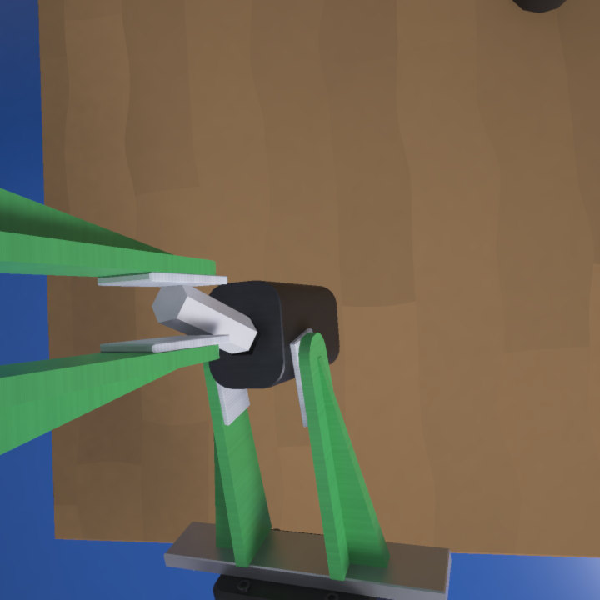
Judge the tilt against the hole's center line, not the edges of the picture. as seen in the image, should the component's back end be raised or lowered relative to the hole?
it should be lowered.

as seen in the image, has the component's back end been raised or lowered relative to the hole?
it's been raised.

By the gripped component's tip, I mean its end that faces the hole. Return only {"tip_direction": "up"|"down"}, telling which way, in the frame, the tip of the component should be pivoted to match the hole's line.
{"tip_direction": "up"}

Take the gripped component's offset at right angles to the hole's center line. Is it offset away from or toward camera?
Toward

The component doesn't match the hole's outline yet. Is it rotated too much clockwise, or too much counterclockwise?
It's rotated too much counterclockwise.

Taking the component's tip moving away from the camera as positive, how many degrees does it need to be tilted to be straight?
7°

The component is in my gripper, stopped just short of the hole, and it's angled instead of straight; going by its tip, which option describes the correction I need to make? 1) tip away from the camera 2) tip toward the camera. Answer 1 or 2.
1

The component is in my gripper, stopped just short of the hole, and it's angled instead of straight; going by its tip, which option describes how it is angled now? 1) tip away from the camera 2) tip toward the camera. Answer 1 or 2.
2
